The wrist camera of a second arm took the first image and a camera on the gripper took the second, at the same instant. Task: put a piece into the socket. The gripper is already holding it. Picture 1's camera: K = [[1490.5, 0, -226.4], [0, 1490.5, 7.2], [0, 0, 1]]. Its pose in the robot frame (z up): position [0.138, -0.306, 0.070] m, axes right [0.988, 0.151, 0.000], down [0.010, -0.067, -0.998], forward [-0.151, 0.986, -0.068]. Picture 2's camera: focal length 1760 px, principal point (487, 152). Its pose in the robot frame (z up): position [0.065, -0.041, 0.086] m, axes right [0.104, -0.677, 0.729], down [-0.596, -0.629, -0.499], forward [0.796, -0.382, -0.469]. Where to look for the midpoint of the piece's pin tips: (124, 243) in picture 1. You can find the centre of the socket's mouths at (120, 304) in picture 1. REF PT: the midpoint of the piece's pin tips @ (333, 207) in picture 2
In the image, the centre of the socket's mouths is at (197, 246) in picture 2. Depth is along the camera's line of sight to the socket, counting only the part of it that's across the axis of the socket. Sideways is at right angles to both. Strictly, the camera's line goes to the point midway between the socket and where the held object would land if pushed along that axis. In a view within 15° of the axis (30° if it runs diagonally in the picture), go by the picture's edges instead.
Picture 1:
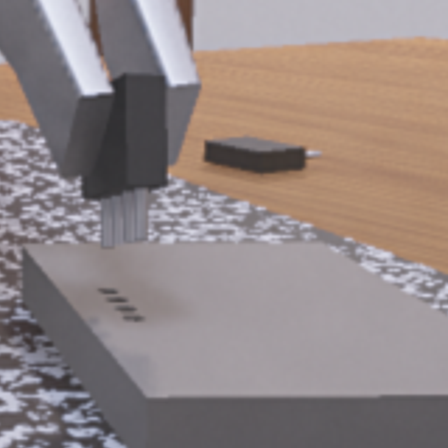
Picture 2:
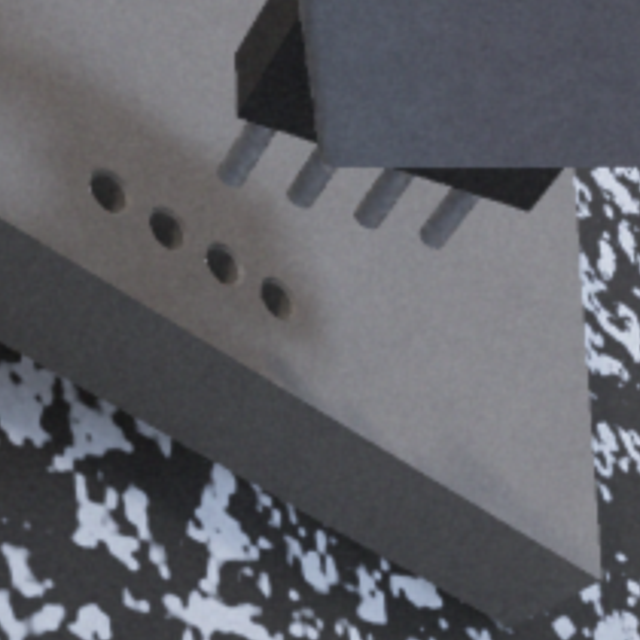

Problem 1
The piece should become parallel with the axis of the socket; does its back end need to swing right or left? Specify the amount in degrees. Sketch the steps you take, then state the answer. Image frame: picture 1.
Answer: Leading end at (124, 243)
20 mm back along its center line: (121, 110)
If it were straight, that would be at (126, 110)
The difference has a component of 4.4 px left
At about 6.86 px/mm, that's 4.4 / 6.86 = 0.6 mm
Its back end leans asin(0.6 / 20) = 2° that way, so its leading end points right
Final answer: 2 deg right
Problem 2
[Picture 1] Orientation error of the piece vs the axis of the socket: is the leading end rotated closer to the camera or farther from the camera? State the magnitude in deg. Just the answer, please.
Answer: 17 deg closer
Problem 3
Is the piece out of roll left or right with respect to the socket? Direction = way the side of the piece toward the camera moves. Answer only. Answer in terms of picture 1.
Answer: right
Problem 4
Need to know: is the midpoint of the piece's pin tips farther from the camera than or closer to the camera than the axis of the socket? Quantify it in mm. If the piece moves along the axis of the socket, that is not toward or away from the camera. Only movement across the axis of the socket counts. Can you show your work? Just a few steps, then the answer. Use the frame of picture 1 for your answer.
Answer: Picture 1: leading end at (124, 243), socket at (120, 304)
Picture 2: leading end at (333, 207), socket at (197, 246)
Let g be the gap along the axis, d the offset away from picture 1's camera, and s the offset to the right in picture 1
s ≈ 0.4 mm
In picture 1 it looks 8.9 mm out along the axis: 0.97 g + 0.25 d = 8.9
In picture 2 it looks 3.3 mm across the axis (down is positive): -0.95 d - 0.3 s = 3.3
Solving: g = 10.1 mm, d = -3.6 mm
Final answer: 3.6 mm closer
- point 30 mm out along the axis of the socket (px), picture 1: (123, 107)
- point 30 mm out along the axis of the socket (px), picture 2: (513, 17)
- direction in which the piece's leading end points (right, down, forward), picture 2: [-0.50, 0.66, 0.57]
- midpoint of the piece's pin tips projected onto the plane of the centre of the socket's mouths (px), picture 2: (235, 277)
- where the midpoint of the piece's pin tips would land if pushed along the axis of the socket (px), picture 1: (123, 310)
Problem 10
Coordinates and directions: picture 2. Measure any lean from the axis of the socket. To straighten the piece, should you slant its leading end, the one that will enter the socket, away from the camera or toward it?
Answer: toward
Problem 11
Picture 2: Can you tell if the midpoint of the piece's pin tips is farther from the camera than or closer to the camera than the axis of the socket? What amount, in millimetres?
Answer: 1.5 mm farther
